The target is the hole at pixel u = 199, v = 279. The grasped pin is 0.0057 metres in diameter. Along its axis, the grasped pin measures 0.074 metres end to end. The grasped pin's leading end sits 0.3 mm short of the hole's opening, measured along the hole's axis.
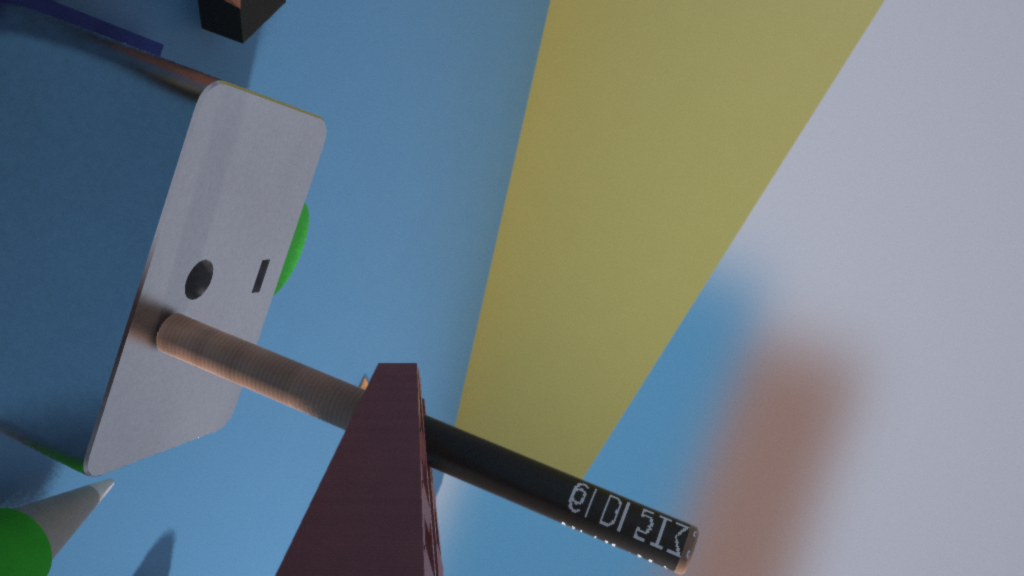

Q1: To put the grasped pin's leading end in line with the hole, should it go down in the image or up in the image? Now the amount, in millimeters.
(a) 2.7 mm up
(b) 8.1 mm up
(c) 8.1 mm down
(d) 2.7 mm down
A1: b
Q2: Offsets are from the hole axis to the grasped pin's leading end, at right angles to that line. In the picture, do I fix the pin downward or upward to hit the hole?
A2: Fix it upward in the picture.
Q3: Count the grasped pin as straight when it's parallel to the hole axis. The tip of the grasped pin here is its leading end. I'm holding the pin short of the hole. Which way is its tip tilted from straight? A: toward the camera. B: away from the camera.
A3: B
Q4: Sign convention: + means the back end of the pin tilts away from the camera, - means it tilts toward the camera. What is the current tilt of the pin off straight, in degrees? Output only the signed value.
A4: -3
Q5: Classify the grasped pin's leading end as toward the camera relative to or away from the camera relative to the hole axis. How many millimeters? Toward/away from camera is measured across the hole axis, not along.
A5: toward, 1.1 mm
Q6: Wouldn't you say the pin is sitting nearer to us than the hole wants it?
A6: Yes
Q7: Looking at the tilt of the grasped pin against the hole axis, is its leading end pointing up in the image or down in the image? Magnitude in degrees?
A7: down, 1°
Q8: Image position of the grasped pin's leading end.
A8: (169, 331)
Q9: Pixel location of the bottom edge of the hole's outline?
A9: (189, 299)
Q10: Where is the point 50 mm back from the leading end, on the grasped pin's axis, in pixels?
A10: (503, 472)
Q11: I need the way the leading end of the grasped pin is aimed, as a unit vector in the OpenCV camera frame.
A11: [-0.91, -0.33, 0.24]
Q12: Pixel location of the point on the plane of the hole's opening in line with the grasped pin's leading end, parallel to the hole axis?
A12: (167, 330)
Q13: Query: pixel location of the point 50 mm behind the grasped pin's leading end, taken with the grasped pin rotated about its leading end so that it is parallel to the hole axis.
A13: (503, 480)
